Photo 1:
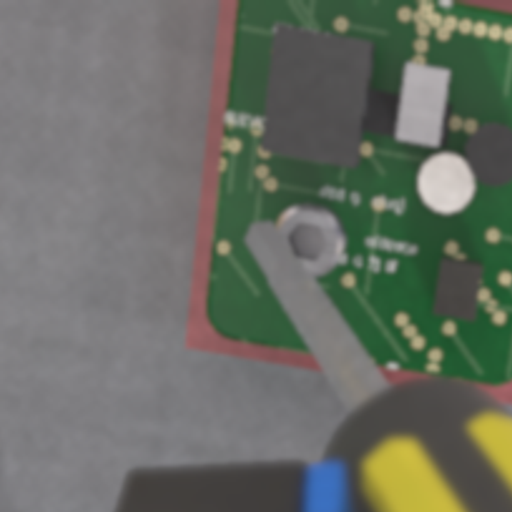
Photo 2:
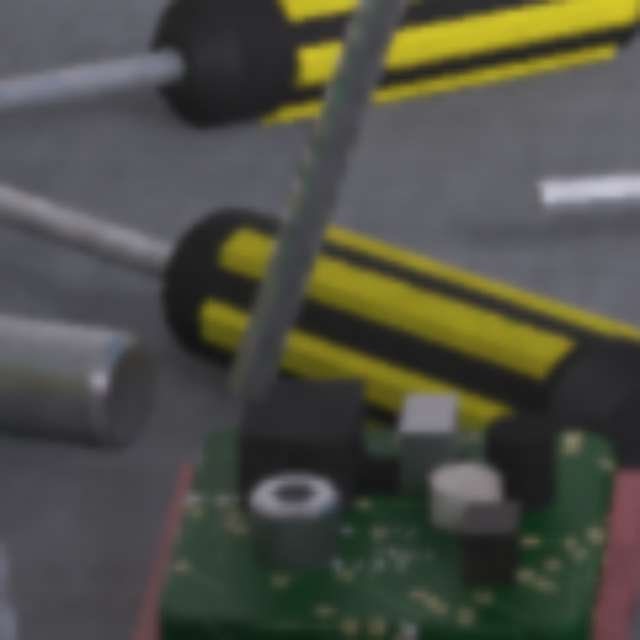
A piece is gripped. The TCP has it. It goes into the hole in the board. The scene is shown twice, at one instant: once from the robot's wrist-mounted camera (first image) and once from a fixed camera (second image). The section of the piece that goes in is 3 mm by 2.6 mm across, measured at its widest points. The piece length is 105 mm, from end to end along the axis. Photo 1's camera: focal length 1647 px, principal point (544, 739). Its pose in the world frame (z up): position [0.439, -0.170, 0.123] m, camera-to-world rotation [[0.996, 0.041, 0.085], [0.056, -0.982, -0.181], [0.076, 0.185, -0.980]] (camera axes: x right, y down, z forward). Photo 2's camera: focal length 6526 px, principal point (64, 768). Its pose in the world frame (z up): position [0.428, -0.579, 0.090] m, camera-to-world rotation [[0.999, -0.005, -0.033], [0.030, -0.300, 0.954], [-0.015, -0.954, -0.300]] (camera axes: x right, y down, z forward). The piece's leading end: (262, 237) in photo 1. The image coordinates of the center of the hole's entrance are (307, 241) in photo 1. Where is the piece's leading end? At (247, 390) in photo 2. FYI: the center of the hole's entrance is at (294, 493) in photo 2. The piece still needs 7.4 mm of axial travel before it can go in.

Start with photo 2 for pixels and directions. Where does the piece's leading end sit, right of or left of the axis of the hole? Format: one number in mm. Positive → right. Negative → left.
-2.9

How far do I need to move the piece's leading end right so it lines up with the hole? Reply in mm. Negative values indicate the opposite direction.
2.9

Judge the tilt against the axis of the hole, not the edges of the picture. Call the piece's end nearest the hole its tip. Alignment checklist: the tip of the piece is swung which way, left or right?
left

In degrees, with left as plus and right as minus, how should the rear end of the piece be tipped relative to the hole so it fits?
+17°

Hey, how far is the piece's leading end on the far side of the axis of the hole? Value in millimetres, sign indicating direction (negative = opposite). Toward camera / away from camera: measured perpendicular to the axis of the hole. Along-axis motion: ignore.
0.7

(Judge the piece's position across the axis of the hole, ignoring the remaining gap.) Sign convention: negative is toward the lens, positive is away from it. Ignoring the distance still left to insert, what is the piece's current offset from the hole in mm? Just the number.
0.7

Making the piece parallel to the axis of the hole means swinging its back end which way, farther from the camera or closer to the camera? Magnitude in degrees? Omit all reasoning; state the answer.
12 deg farther

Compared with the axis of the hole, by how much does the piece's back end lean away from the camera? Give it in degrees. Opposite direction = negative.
-12

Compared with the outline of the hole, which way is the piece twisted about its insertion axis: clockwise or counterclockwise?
It's twisted counterclockwise.
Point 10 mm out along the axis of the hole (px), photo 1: (296, 251)
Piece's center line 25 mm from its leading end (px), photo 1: (331, 341)
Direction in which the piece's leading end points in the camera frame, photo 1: [-0.32, -0.53, 0.79]
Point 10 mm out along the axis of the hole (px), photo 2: (290, 357)
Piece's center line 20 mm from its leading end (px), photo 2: (331, 149)
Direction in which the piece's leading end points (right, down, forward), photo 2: [-0.25, 0.75, 0.62]
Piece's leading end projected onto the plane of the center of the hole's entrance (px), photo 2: (250, 490)
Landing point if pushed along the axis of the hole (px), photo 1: (272, 231)

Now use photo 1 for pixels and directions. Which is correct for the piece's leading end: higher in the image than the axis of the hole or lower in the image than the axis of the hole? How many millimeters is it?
0.9 mm higher

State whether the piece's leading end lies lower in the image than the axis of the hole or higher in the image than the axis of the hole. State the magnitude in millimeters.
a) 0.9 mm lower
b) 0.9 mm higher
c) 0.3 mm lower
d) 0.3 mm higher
b

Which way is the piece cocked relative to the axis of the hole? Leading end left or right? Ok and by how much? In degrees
16 deg left

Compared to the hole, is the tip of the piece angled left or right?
Left.
